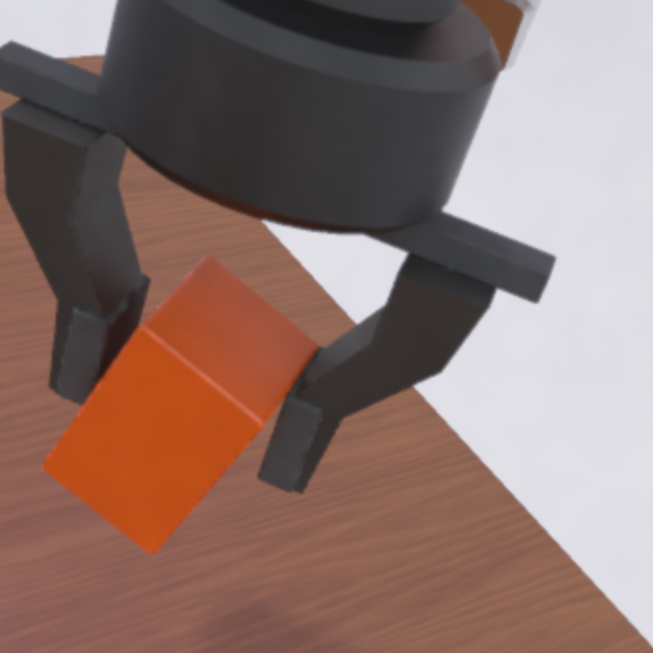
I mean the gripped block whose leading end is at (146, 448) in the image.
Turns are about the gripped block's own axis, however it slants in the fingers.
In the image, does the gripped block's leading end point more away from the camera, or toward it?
Toward

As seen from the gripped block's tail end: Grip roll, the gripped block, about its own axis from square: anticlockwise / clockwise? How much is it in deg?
18 deg anticlockwise

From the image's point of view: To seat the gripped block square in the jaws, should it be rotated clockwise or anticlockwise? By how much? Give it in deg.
18 deg anticlockwise

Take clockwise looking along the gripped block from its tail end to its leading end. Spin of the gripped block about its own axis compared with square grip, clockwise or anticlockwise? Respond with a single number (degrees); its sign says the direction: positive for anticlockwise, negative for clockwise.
18
